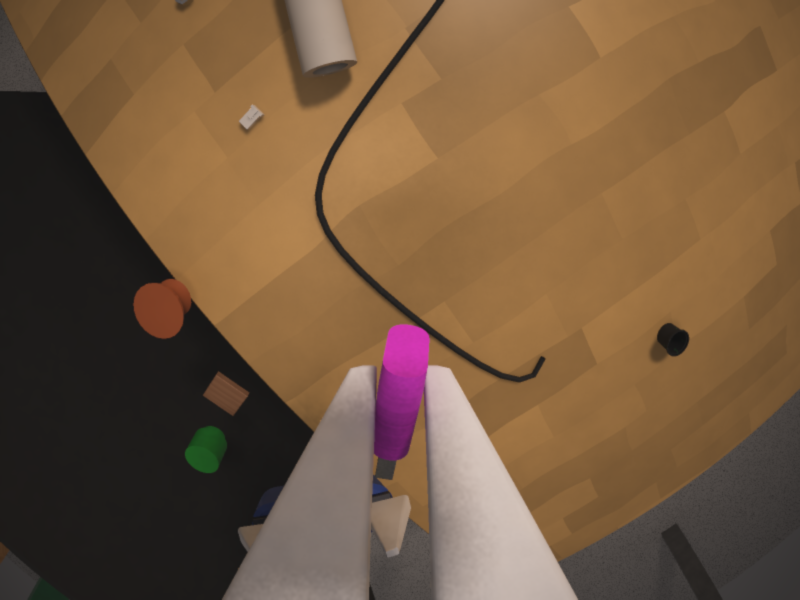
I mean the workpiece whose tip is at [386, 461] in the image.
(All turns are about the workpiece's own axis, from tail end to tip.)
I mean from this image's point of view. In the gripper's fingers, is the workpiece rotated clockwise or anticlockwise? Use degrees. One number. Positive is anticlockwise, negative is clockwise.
-5
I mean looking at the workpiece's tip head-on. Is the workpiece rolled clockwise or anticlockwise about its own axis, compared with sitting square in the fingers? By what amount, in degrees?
5° anticlockwise
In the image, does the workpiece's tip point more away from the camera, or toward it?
away
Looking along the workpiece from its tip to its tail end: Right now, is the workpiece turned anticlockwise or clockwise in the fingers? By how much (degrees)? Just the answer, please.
5° anticlockwise
